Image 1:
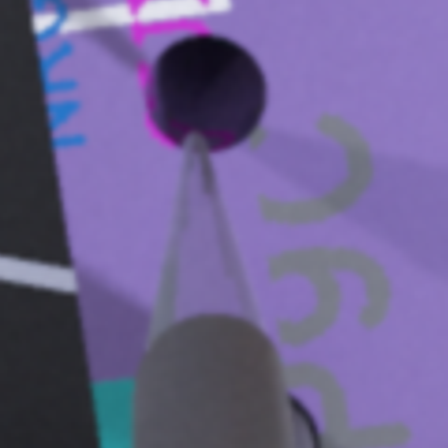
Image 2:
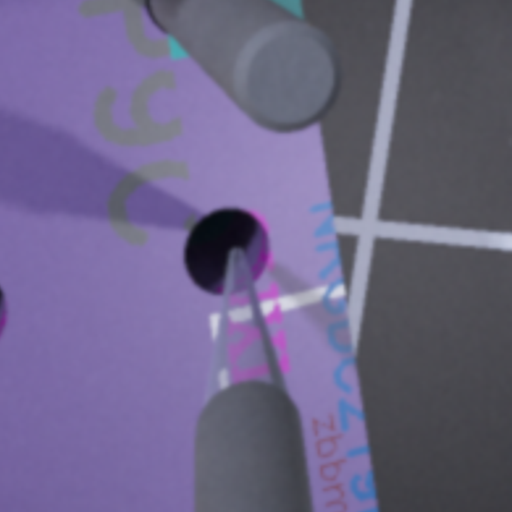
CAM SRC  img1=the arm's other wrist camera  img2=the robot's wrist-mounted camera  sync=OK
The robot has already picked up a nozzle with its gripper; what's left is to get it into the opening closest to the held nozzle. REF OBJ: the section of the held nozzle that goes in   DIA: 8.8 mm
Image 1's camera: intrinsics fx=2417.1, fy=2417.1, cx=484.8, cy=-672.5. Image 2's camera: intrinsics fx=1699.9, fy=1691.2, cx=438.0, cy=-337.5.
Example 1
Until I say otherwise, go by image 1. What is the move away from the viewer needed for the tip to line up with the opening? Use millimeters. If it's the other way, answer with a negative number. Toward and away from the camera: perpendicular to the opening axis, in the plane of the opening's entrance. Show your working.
Image 1: tip at [194, 143], opening at [205, 93]
Image 2: tip at [237, 255], opening at [226, 251]
Let g be the gap along the axis, d the offset away from image 1's camera, and s the offset to the right in image 1
s ≈ 0.3 mm
In image 1 it looks 3.9 mm out along the axis: 0.39 g + 0.92 d = 3.9
In image 2 it looks 1.0 mm out along the axis: 0.3 g - 0.64 d - 0.7 s = 1.0
Solving: g = 6.9 mm, d = 1.3 mm
Answer: -1.3
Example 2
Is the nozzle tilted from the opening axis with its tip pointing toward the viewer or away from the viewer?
away
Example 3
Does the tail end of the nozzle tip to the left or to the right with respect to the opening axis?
right
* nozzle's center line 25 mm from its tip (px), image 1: [202, 261]
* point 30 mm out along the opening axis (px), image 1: [155, 258]
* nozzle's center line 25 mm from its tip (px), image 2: [242, 341]
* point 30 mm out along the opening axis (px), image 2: [274, 326]
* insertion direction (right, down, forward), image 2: [-0.28, 0.07, 0.96]
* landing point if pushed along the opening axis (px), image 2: [227, 240]
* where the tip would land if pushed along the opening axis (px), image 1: [205, 109]
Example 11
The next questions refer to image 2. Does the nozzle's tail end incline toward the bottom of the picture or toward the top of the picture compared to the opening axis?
down
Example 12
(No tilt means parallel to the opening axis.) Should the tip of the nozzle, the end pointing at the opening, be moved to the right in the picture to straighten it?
No
